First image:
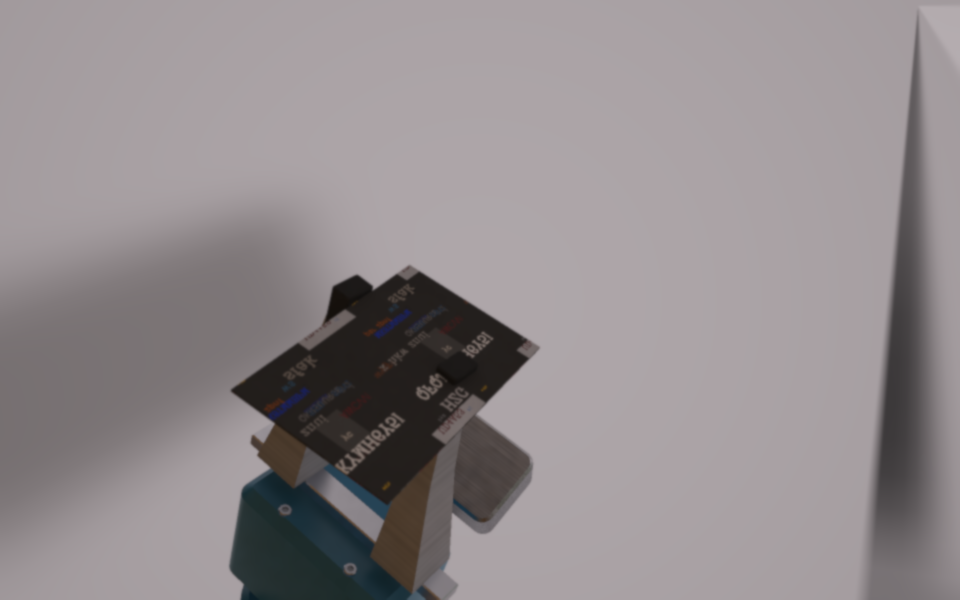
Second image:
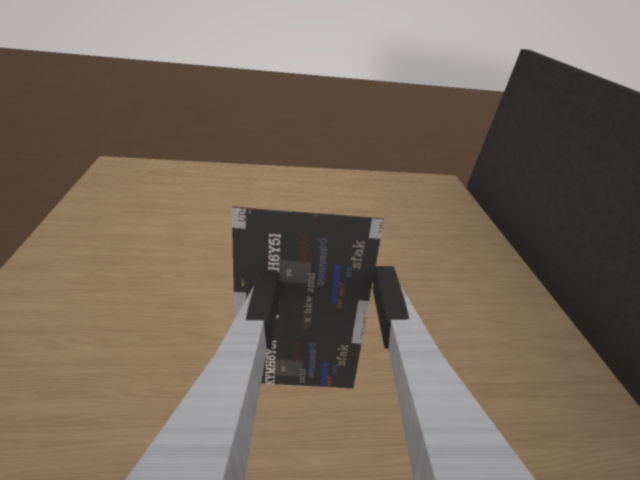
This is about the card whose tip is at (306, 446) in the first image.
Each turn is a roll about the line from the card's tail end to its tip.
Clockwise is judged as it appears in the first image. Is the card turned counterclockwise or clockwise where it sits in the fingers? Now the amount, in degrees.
1° clockwise
